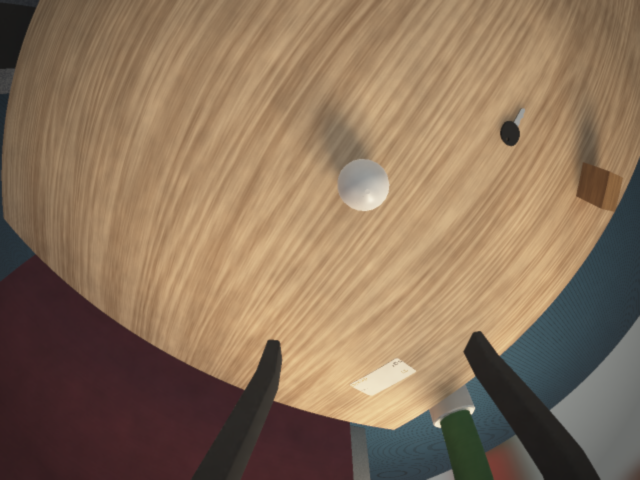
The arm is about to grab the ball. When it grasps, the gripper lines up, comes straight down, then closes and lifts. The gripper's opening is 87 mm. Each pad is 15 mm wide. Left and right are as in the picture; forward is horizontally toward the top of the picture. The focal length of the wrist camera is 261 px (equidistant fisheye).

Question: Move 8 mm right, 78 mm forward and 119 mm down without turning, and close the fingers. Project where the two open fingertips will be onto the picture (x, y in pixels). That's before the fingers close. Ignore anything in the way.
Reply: (309, 137) and (424, 144)

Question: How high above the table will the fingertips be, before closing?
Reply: 24 mm

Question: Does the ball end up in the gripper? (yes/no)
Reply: no

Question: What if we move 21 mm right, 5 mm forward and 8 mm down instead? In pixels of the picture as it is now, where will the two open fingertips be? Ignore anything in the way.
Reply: (329, 332) and (496, 320)

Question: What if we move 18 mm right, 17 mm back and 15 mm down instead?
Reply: (323, 351) and (473, 340)
